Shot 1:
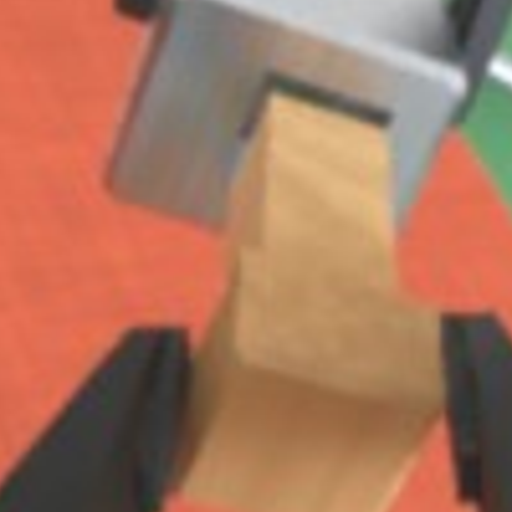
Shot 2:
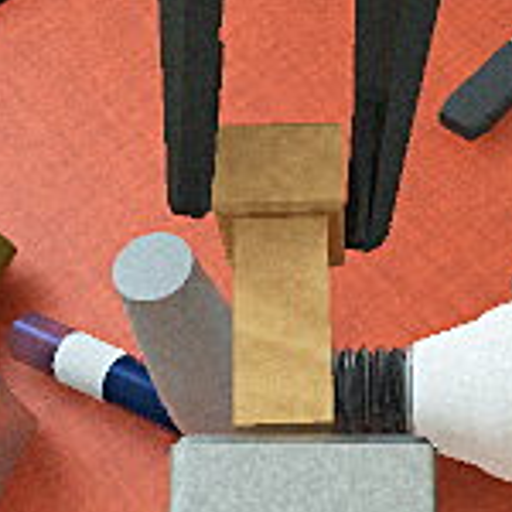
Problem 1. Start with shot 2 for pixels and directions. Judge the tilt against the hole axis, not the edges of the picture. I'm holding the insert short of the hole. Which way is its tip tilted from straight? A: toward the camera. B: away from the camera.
A
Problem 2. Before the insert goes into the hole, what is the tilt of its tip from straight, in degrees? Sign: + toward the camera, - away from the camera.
+5°
